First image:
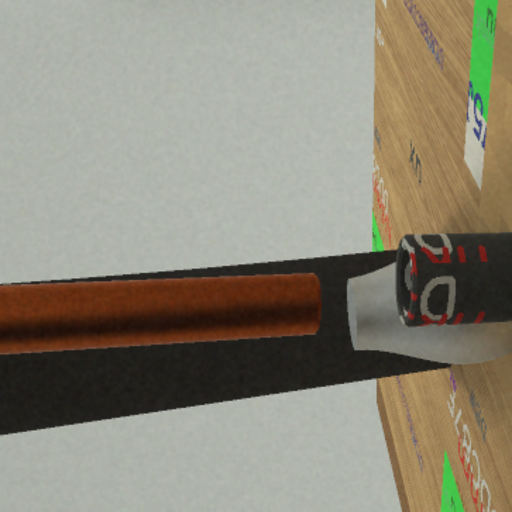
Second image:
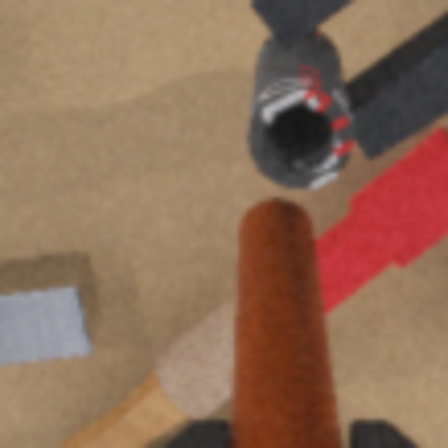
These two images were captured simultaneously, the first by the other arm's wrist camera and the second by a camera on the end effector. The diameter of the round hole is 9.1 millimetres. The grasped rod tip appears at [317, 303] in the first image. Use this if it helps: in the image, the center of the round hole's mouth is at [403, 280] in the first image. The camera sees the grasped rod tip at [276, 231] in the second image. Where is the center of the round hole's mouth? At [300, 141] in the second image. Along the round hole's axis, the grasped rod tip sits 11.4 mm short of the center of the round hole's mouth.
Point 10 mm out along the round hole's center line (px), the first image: [333, 283]
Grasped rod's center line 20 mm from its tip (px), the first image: [169, 311]
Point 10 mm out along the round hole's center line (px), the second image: [301, 169]
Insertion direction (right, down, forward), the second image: [0.00, -0.30, 0.96]
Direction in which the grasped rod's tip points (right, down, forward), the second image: [-0.03, -0.27, 0.96]
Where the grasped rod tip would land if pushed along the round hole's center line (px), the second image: [277, 195]
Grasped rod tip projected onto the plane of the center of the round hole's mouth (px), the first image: [394, 300]
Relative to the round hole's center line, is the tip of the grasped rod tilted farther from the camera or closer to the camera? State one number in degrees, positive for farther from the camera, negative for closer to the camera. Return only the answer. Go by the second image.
1
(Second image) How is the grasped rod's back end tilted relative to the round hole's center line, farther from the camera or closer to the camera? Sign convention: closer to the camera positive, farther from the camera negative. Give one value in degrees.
1
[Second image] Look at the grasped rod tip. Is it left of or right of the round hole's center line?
Left
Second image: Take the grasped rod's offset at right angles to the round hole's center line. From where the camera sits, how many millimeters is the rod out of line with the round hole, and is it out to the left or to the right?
2.9 mm, to the left
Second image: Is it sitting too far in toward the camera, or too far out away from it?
Too far out away from it
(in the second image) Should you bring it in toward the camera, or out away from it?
In toward the camera
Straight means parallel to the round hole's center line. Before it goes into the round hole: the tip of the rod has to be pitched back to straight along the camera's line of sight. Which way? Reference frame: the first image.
Toward the lens
